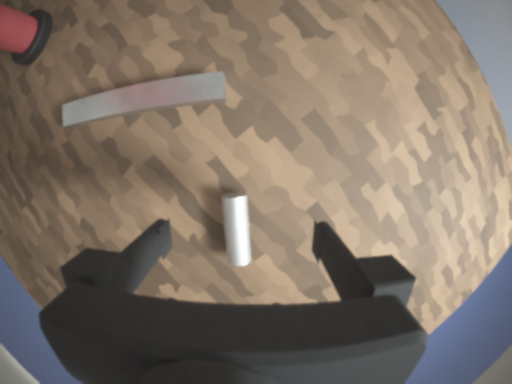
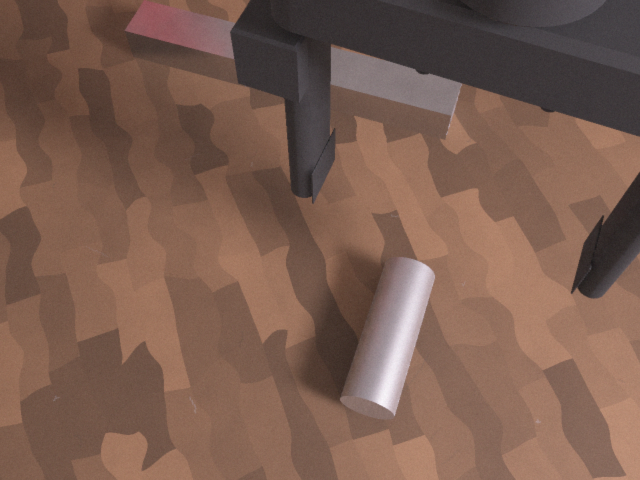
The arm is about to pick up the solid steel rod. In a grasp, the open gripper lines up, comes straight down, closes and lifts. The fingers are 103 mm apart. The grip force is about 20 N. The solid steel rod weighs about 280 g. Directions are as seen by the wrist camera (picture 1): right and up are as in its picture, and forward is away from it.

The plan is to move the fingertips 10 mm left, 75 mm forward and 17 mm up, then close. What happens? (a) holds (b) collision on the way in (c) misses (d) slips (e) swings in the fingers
a

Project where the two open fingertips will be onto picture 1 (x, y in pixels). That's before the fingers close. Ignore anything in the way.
[186, 204] and [286, 206]

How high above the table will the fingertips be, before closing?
9 mm

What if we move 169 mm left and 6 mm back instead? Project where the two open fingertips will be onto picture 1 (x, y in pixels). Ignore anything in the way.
[25, 222] and [95, 231]

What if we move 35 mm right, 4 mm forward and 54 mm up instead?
[218, 159] and [355, 162]
